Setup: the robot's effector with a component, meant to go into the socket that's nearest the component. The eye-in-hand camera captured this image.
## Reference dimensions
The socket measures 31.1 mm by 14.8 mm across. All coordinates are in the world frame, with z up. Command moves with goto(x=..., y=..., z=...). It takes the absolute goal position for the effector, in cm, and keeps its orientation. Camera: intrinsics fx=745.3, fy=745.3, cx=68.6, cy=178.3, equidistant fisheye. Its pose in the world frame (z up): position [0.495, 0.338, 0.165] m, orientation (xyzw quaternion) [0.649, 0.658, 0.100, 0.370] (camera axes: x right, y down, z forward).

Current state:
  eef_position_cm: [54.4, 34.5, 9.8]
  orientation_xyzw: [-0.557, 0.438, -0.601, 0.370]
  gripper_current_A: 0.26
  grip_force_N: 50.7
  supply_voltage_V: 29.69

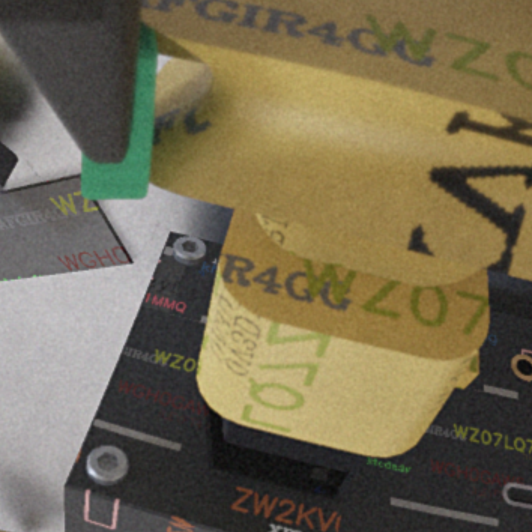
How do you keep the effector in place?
goto(x=54.4, y=34.5, z=9.8)
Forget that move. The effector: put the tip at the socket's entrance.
goto(x=55.1, y=34.4, z=9.8)
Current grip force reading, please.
50.7 N
